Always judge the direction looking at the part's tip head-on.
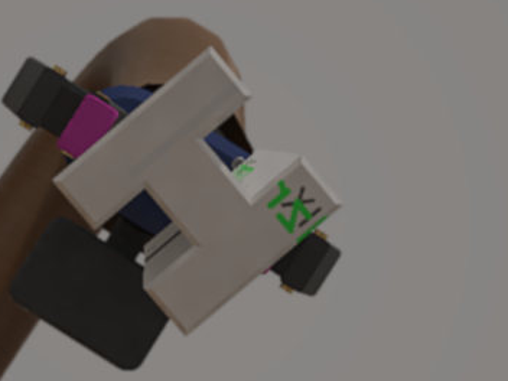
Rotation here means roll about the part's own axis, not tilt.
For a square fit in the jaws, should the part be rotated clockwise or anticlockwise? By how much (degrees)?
18° anticlockwise
